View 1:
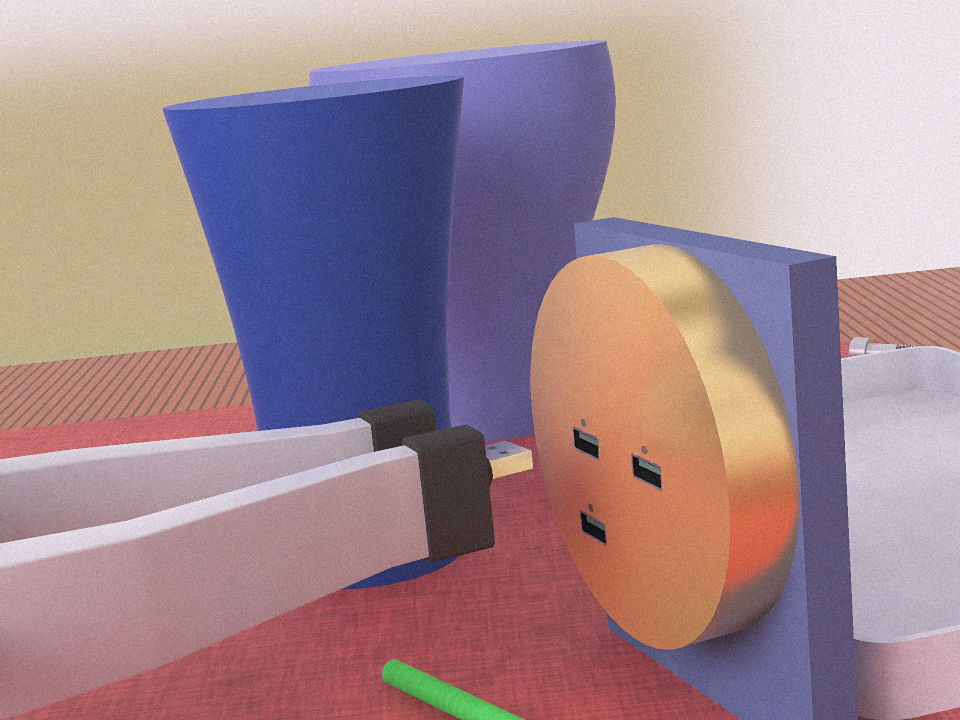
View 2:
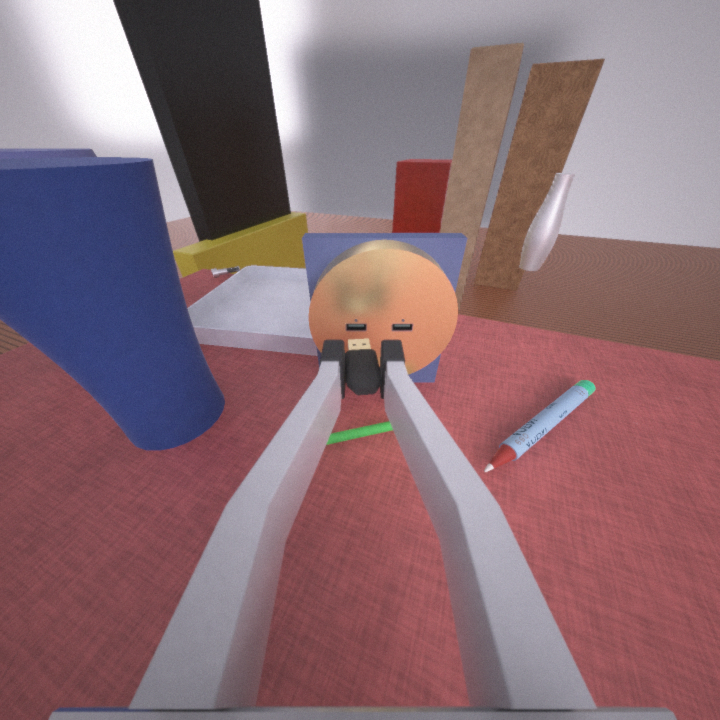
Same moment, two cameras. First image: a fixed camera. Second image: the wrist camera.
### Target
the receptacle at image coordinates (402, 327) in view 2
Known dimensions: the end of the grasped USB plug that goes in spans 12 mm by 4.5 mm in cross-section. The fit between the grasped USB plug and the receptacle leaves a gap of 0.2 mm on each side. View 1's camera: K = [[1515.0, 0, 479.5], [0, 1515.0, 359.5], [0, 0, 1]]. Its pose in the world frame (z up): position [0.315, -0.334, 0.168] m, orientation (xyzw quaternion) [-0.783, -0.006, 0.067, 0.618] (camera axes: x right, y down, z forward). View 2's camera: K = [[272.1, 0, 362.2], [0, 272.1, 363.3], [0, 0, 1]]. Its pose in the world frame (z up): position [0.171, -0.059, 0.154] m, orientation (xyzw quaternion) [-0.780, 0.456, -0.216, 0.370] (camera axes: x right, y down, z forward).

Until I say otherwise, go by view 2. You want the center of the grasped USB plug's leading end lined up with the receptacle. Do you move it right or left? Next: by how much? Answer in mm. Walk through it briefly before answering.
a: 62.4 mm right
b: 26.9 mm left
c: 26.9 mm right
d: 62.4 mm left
Tip at [358, 342], receptacle at [402, 327]
Gap along the axis ≈ 18.4 mm
Pushed straight in, it lands at [358, 325]
Its miss has a component of 43.1 px left
Scale that way ≈ 1.6 px/mm
Offset = 43.1 / 1.6 = 26.9 mm
=> c
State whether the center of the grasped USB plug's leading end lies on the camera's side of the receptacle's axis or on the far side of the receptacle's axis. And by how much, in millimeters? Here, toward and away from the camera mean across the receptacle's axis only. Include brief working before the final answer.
View 2: tip at [358, 342], receptacle at [402, 327]
View 1: tip at [519, 454], receptacle at [646, 471]
Let g be the gap along the axis, d the offset away from view 2's camera, and s the offset to the right in view 2
s ≈ -27.0 mm
In view 2 it looks 2.5 mm out along the axis: 0.54 g + 0.83 d + 0.12 s = 2.5
In view 1 it looks 27.9 mm out along the axis: 0.89 g + 0.1 d - 0.45 s = 27.9
Solving: g = 18.3 mm, d = -5.0 mm
=> 5.0 mm to the camera's side
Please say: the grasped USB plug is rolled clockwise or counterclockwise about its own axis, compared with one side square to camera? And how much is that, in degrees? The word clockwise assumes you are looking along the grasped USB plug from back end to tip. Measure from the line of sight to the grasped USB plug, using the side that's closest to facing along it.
6° clockwise
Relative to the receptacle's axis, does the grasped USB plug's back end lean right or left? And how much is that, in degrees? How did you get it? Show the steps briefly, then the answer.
Tip at [358, 342]
30 mm back along its center line: [363, 376]
If it were straight, that would be at [357, 377]
The difference has a component of 5.9 px right
At about 2.04 px/mm, that's 5.9 / 2.04 = 2.9 mm
Its back end leans asin(2.9 / 30) = 6° that way, so its tip points left
=> 6° right
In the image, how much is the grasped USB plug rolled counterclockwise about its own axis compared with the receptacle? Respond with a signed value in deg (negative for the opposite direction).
0
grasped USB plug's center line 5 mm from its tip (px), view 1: [501, 458]
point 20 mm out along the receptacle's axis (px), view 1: [567, 490]
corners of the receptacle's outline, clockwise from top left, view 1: [632, 455], [660, 468], [661, 488], [633, 475]
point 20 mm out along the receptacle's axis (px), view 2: [406, 345]
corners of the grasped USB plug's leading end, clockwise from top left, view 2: [347, 339], [368, 338], [368, 344], [348, 345]
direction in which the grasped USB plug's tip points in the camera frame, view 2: [-0.10, -0.63, 0.77]
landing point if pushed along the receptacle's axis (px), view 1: [588, 438]
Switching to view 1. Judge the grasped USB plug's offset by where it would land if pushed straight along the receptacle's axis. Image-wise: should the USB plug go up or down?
Down
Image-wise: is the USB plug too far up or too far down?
Too far up
